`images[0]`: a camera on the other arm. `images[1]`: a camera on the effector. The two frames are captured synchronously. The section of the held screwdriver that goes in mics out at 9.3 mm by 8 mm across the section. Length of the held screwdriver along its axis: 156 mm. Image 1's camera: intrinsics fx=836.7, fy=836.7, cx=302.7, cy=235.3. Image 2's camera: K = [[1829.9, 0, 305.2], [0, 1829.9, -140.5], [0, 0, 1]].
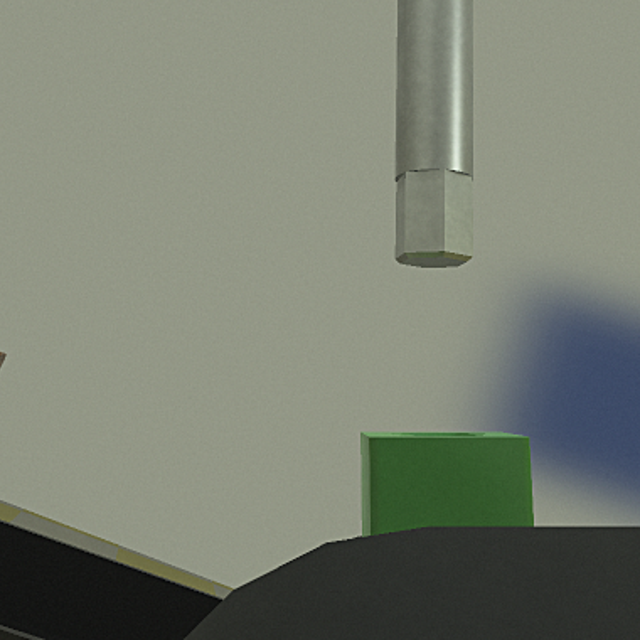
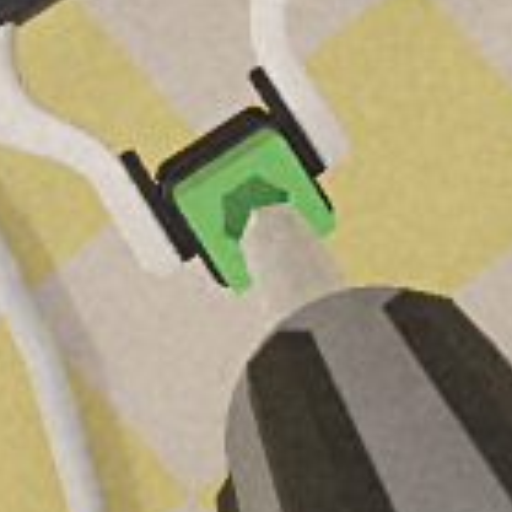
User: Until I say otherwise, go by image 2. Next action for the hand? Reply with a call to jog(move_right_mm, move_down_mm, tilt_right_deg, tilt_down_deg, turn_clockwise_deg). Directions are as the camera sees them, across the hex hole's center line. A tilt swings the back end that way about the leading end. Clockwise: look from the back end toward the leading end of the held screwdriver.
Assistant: jog(0.0, 0.1, 2, -1, -23)
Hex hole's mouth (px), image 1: [439, 434]
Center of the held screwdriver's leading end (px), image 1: [433, 262]
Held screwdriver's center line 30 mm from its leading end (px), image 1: [434, 23]
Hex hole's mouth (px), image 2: [257, 214]
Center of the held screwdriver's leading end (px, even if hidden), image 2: [275, 236]
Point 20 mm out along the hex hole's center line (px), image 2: [275, 237]
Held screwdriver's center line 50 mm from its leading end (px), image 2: [322, 331]
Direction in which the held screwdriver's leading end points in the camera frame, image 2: [-0.11, 0.02, 0.99]
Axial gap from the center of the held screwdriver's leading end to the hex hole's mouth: 19.5 mm
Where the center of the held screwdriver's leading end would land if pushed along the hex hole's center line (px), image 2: [258, 213]
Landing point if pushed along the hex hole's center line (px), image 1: [438, 434]
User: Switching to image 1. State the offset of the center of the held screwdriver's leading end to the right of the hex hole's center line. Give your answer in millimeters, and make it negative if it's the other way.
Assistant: -0.1
